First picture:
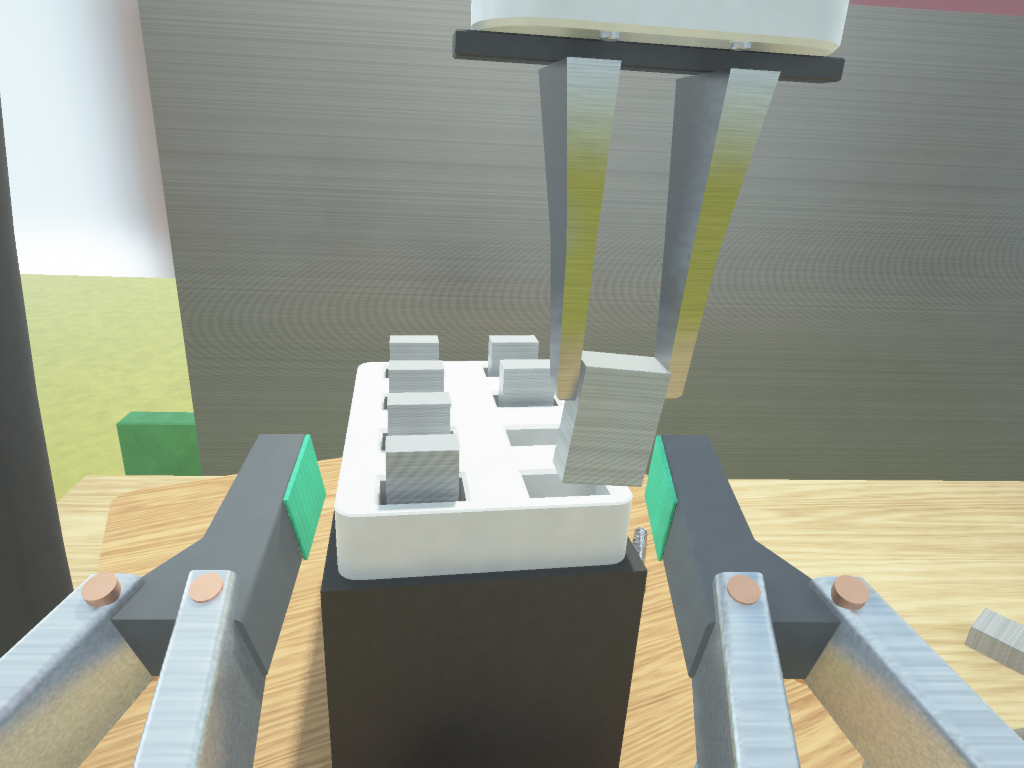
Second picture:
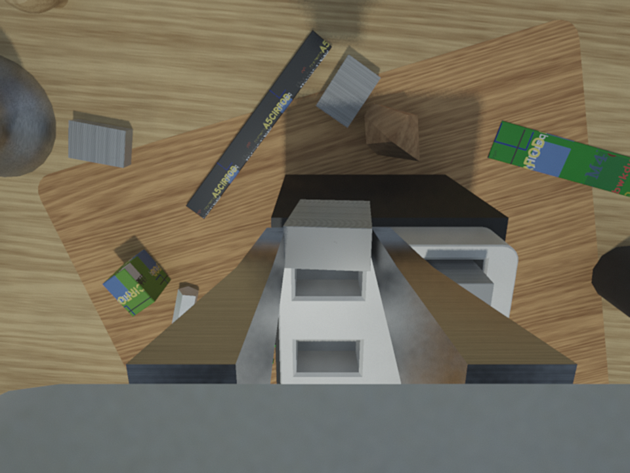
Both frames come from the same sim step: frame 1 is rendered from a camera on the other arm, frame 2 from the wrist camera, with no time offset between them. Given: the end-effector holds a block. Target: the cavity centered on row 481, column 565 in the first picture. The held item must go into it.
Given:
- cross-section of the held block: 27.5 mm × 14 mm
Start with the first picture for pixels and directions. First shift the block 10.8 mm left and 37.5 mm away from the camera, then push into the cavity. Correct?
No. Tilt the block's tail end 6.2° left, pivoting on its leading end. Then make that move, and slide it straight in.

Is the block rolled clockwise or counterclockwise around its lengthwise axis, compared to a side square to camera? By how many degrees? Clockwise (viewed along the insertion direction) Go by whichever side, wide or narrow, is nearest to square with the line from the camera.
counterclockwise, 22.7°
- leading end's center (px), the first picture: (596, 474)
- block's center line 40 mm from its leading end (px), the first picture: (621, 364)
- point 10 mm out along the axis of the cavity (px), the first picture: (567, 459)
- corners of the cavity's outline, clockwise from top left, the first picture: (521, 471), (598, 468), (612, 492), (530, 496)
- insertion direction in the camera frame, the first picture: [-0.05, 0.94, 0.35]
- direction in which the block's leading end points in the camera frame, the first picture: [-0.15, 0.92, 0.37]
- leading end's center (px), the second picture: (334, 217)
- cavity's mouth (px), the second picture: (328, 279)
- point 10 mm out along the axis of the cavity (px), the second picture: (329, 288)
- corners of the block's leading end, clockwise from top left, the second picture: (300, 199), (369, 200), (368, 234), (300, 232)
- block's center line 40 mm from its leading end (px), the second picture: (327, 247)
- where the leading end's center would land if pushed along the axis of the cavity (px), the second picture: (332, 201)
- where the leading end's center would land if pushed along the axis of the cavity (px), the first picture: (589, 537)
